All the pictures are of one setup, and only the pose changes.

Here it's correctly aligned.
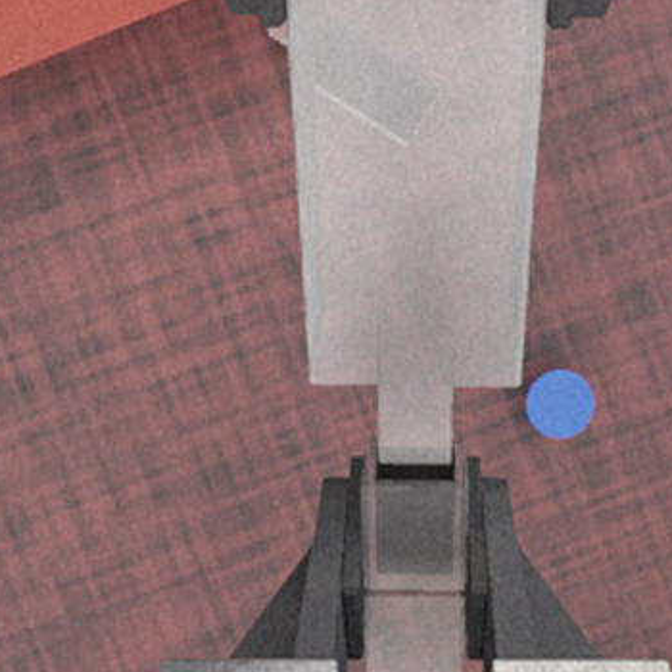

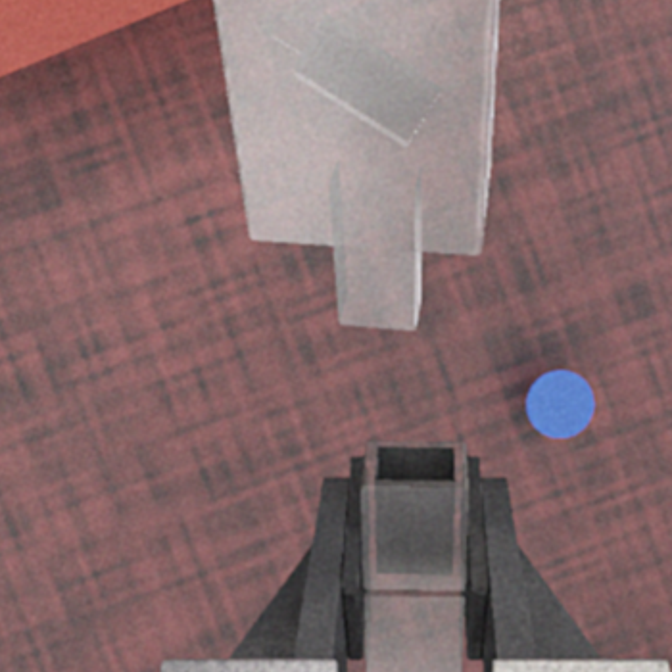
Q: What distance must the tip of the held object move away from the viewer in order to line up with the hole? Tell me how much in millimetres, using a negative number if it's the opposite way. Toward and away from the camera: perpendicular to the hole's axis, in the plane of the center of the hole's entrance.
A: -1.1

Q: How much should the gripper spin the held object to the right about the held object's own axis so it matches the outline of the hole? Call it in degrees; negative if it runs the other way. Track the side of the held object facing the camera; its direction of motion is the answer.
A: 5.9

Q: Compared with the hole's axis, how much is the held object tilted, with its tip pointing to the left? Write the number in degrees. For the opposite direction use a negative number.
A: -0.7

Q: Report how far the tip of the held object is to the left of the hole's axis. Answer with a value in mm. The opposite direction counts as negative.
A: 3.9
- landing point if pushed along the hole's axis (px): (383, 457)
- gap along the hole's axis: 20.1 mm

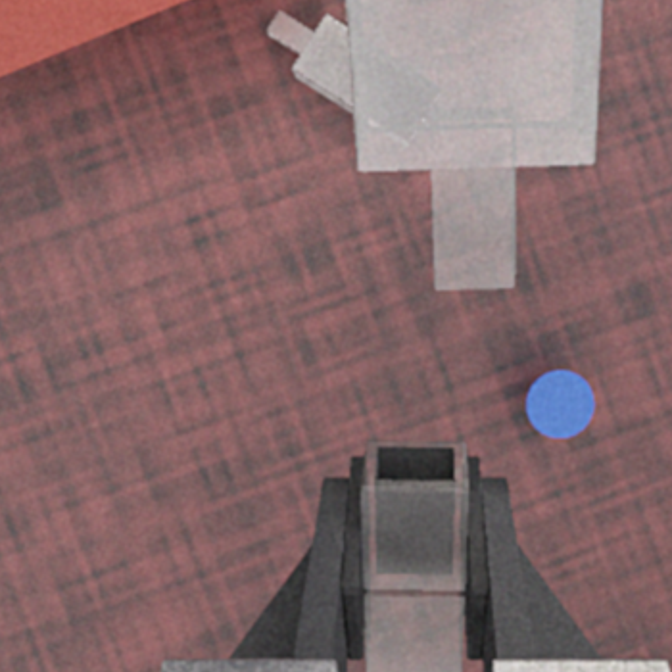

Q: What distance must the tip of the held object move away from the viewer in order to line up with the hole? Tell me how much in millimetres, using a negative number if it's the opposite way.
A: -0.5

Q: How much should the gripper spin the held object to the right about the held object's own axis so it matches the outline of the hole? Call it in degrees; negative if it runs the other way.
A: 0.0

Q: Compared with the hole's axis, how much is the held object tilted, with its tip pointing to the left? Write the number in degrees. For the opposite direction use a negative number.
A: -2.6

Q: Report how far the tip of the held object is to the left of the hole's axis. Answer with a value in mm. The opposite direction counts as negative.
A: -6.1
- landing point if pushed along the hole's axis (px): (466, 462)
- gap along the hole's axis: 24.8 mm

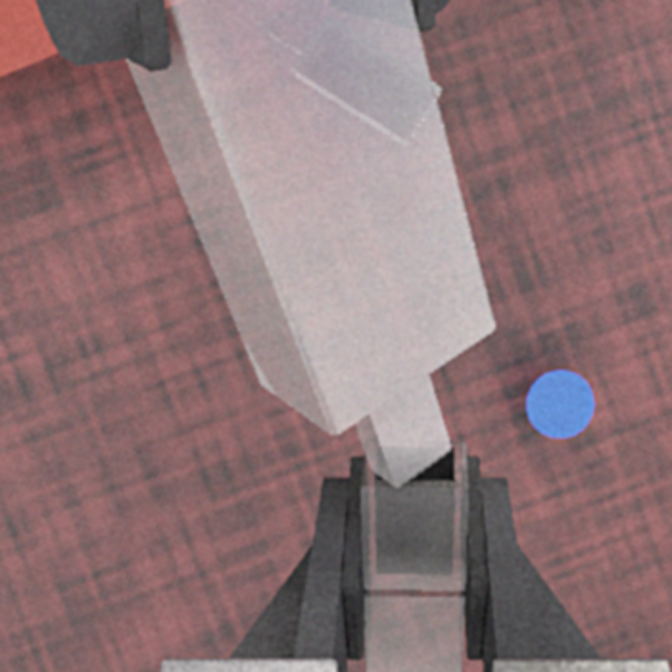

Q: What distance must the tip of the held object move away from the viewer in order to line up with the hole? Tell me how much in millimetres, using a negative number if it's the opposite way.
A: 1.8

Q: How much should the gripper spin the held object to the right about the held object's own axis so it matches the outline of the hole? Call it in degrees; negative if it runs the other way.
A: -38.3

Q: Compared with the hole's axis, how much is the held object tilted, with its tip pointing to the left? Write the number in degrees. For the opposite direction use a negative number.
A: -15.2

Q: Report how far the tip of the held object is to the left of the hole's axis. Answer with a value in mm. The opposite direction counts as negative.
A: 0.4
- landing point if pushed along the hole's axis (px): (412, 473)
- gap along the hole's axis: 1.9 mm

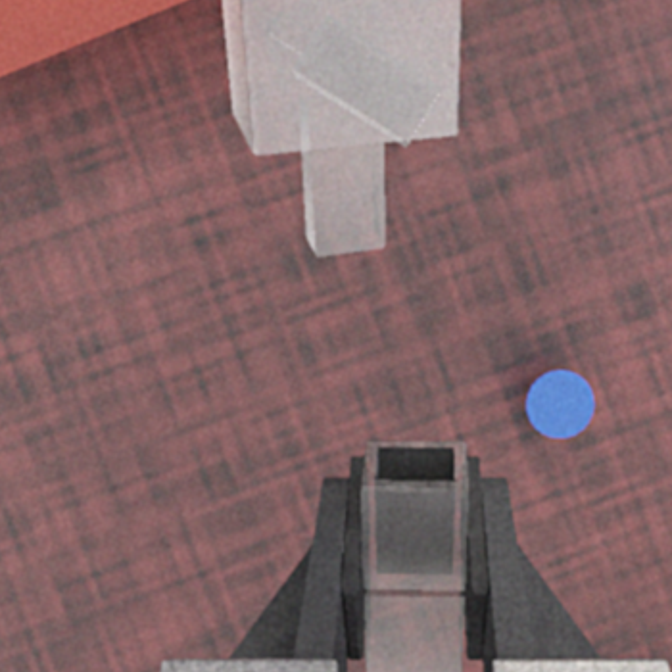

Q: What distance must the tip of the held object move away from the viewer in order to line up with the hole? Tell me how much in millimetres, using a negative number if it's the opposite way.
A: -11.4

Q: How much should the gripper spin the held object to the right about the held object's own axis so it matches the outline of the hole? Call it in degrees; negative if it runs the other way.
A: -19.5

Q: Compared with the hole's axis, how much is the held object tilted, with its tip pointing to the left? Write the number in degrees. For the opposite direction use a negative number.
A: 0.0

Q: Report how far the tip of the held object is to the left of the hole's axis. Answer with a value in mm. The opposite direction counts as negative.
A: 7.9
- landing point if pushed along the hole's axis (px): (351, 408)
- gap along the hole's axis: 23.8 mm

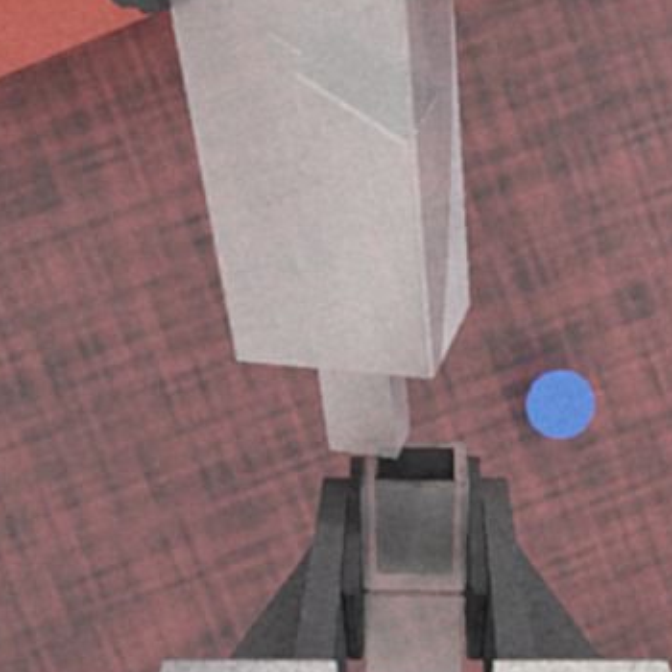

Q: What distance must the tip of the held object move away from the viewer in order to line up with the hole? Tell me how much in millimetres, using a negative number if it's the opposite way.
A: 0.4

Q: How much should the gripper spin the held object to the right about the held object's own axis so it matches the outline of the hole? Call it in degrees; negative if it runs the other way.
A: 15.2

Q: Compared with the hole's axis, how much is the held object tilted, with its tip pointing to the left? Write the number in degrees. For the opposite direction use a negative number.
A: -4.4

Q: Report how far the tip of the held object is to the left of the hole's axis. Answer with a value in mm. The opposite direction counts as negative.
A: 5.3
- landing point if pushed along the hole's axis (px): (371, 466)
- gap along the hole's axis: 3.6 mm

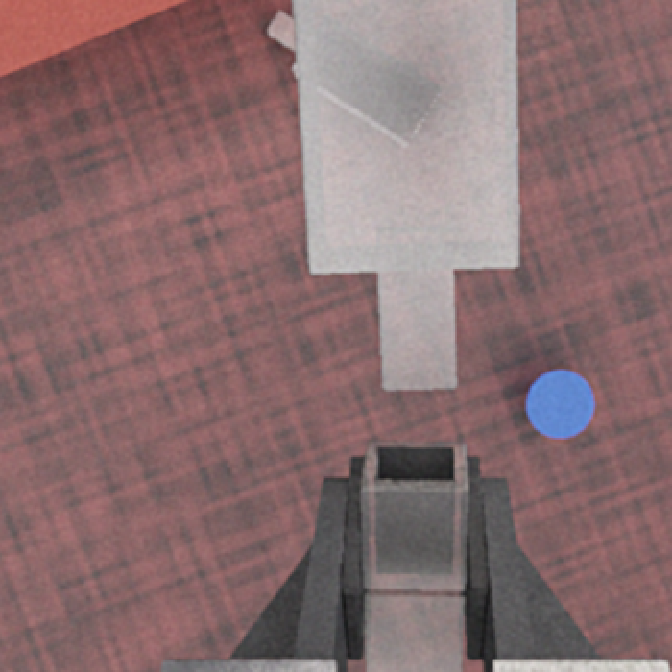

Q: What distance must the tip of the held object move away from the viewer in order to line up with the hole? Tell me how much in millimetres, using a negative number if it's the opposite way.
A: -1.4

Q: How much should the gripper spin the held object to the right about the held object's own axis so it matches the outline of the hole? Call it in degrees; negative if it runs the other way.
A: 0.0

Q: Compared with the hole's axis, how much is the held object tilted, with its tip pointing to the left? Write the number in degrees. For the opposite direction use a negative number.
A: -2.4

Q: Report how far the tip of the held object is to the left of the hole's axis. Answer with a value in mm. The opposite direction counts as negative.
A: -0.5
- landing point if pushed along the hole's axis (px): (419, 456)
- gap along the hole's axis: 10.7 mm

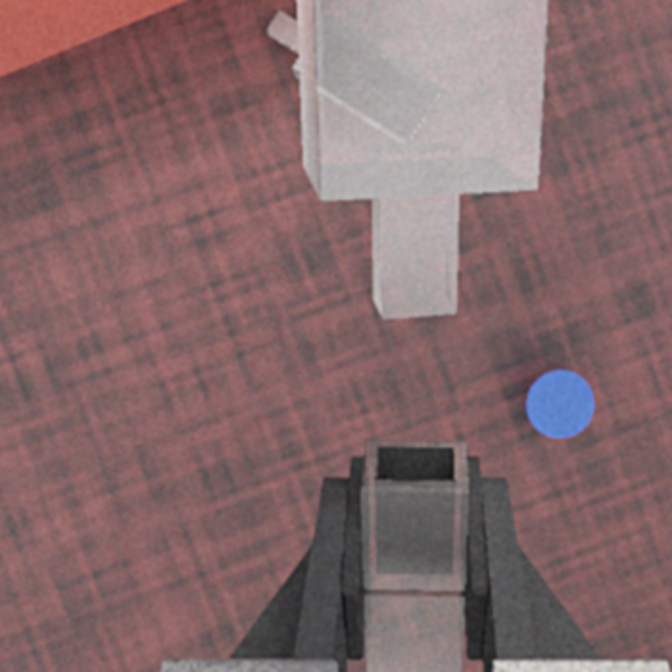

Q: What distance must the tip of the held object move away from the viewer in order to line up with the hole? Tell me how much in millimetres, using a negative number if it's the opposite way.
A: -1.7

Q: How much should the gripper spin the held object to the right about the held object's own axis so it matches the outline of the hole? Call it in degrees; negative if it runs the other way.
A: -13.9

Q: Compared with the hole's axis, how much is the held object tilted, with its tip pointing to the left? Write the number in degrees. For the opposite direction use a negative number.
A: -0.1

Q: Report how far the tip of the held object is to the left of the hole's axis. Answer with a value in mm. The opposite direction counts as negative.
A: 0.2
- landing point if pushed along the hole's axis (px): (413, 454)
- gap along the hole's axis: 20.3 mm
